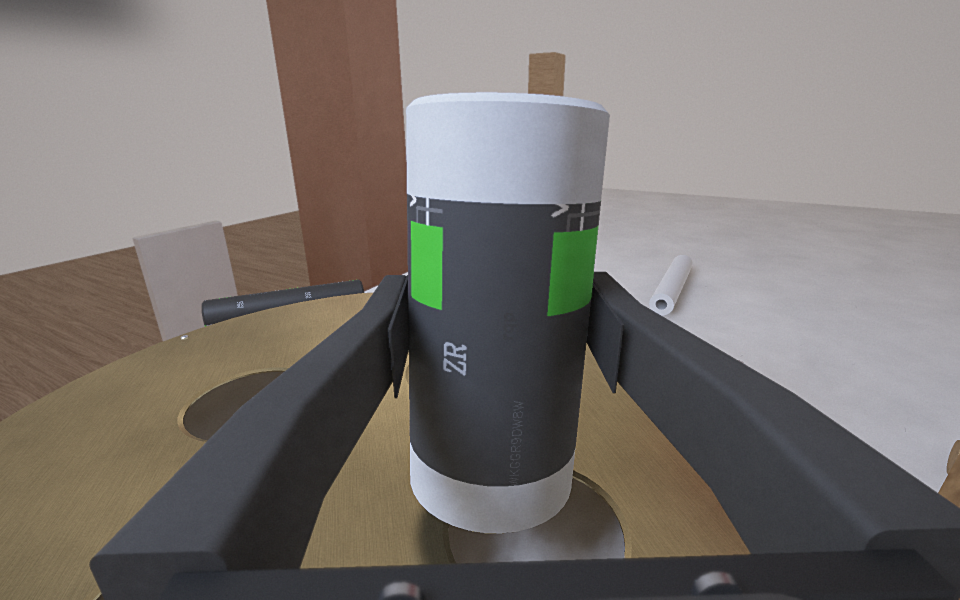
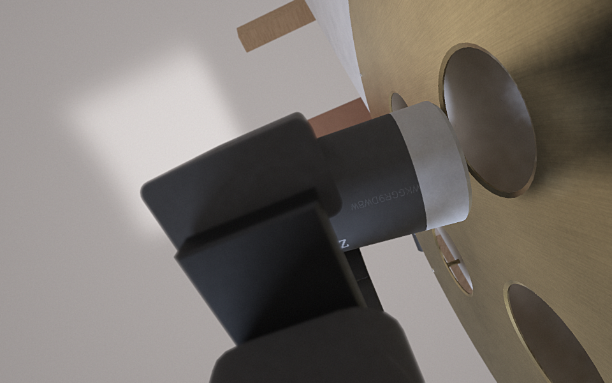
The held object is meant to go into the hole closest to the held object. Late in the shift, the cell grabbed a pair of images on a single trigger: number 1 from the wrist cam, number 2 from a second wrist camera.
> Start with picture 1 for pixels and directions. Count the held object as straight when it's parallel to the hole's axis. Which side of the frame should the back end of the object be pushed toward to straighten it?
Left
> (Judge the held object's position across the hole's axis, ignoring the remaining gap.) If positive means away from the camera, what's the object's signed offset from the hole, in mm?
+9 mm
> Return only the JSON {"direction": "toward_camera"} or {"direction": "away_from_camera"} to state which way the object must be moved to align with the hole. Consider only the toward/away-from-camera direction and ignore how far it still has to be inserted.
{"direction": "toward_camera"}
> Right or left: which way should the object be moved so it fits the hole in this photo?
right
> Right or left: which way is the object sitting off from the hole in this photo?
left
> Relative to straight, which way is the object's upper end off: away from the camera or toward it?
Its upper end is off away from the camera.
